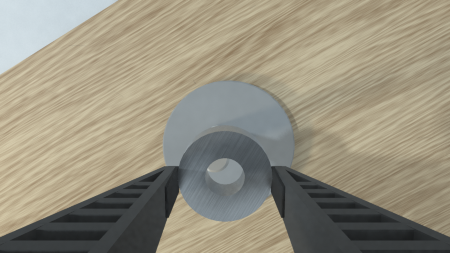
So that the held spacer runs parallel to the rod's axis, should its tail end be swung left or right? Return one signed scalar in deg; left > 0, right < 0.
0
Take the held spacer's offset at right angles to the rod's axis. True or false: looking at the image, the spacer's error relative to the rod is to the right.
True
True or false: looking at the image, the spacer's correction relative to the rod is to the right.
False
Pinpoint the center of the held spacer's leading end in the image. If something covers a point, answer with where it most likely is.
(225, 167)
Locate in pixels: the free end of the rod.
(214, 158)
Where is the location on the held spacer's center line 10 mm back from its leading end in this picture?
(225, 174)
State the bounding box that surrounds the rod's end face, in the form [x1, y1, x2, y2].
[202, 146, 226, 170]
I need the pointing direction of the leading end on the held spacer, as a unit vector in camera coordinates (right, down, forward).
[0.00, -0.17, 0.99]
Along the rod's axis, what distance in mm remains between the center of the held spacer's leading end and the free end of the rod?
Unclear from nearly end-on: probably 11 to 28 mm. A look from the side would settle it.
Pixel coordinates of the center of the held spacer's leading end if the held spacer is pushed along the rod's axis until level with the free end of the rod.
(225, 158)
